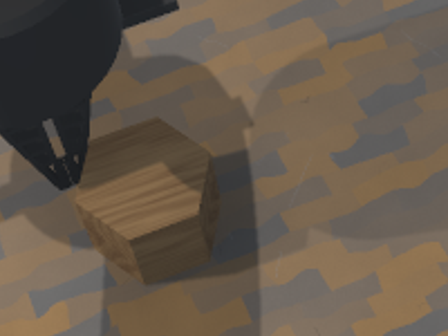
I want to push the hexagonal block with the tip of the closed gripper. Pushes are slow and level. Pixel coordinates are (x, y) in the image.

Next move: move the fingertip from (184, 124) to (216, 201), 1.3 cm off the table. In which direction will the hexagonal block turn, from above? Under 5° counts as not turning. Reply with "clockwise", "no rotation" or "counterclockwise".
clockwise
